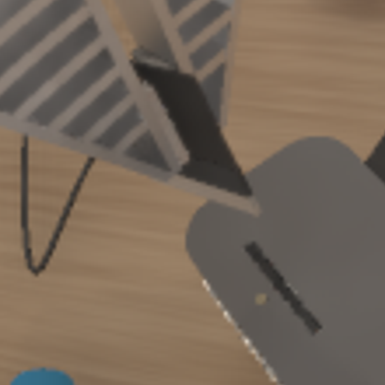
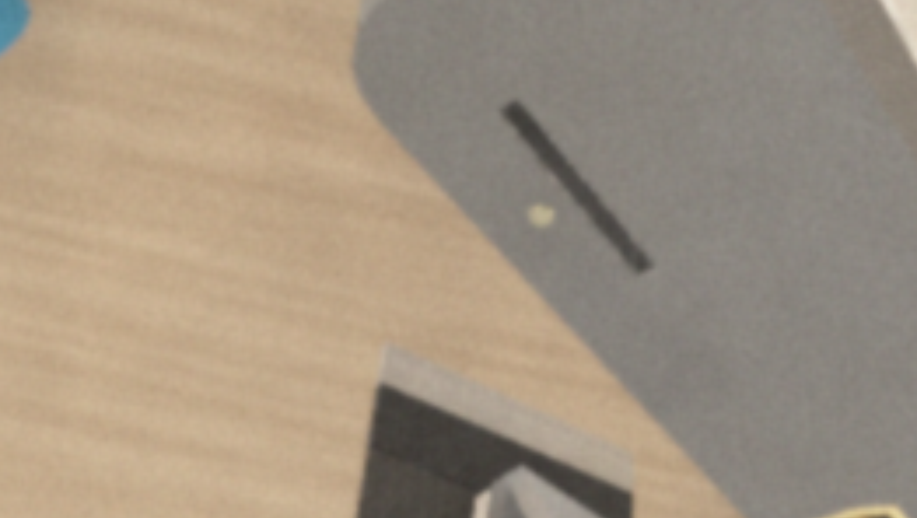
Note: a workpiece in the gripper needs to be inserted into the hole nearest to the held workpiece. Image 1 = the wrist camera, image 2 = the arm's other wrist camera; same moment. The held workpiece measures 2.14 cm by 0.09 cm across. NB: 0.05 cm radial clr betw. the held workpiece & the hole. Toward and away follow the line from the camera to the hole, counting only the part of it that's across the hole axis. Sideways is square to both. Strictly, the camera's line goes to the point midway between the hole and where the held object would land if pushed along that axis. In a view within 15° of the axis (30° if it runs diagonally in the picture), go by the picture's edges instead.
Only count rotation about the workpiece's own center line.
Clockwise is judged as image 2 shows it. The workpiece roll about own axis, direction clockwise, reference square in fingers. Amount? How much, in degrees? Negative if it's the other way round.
-13

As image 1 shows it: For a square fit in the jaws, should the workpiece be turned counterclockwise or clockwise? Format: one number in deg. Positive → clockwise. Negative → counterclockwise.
13

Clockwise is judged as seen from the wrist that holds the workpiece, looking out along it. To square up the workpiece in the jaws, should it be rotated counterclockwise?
No
